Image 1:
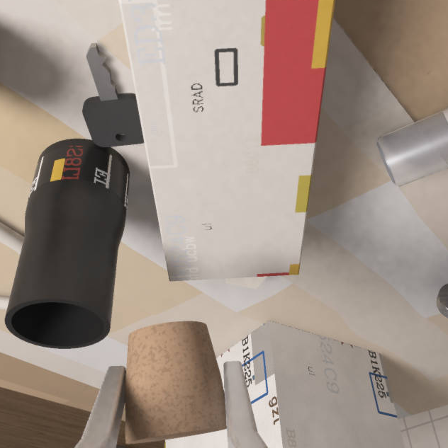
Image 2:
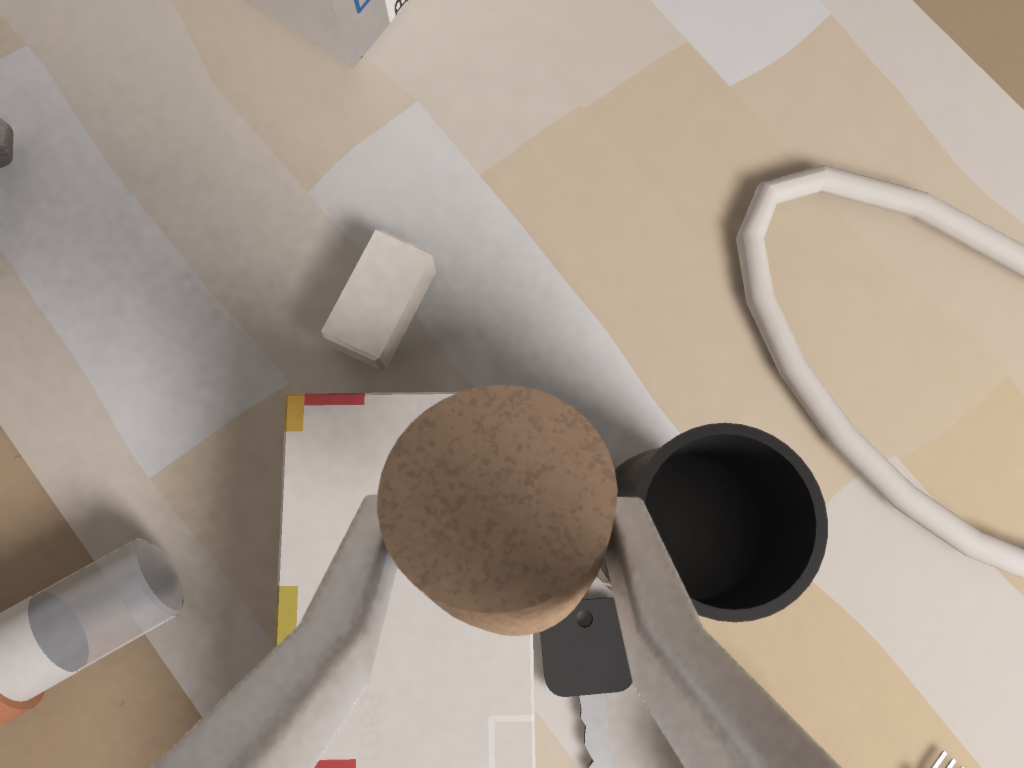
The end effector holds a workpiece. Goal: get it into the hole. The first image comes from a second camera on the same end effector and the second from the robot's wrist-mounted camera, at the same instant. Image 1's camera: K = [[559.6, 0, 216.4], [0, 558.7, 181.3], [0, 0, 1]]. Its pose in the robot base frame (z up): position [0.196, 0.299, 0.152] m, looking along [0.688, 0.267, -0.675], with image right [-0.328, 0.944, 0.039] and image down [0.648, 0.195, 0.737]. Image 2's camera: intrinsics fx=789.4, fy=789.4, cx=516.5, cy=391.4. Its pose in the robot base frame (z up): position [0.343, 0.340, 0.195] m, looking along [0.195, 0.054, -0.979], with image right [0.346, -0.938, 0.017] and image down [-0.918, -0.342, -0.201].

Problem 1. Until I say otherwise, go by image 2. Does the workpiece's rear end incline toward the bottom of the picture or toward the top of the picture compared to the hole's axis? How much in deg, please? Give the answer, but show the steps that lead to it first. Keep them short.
Leading end at (516, 557)
20 mm back along its center line: (502, 514)
If it were straight, that would be at (518, 558)
The difference has a component of 44.3 px toward the top of the picture
At about 7.97 px/mm, that's 44.3 / 7.97 = 5.6 mm
Its rear end leans asin(5.6 / 20) = 16° that way, so its leading end points toward the bottom of the picture
So: up, 16°
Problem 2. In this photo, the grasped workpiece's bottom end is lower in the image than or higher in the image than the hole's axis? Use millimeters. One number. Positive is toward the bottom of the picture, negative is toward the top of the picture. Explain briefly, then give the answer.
Leading end at (516, 557), hole at (730, 520)
Gap along the axis ≈ 6.7 mm
Pushed straight in, it lands at (515, 557)
Its miss has a component of 37.4 px toward the bottom of the picture
Scale that way ≈ 6.34 px/mm
Offset = 37.4 / 6.34 = 5.9 mm
So: +5.9
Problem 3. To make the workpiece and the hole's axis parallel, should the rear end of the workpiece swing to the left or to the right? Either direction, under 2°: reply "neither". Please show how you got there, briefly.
Leading end at (516, 557)
20 mm back along its center line: (502, 514)
If it were straight, that would be at (518, 558)
The difference has a component of 15.8 px to the left
At about 7.84 px/mm, that's 15.8 / 7.84 = 2.0 mm
Its rear end leans asin(2.0 / 20) = 6° that way, so its leading end points to the right
So: right
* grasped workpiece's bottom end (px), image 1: (168, 331)
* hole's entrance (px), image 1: (58, 325)
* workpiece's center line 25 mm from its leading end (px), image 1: (177, 422)
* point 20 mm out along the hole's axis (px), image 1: (47, 389)
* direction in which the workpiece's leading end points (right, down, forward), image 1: [-0.14, -0.89, 0.44]
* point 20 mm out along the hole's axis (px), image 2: (771, 513)
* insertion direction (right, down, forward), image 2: [-0.02, 0.20, 0.98]
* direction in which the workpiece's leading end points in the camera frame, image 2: [0.08, 0.46, 0.88]
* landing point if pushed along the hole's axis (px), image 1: (168, 311)
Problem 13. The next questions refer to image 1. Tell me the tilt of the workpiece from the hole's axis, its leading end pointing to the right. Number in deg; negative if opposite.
-9
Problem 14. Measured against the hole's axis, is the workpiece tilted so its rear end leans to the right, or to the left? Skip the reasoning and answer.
right
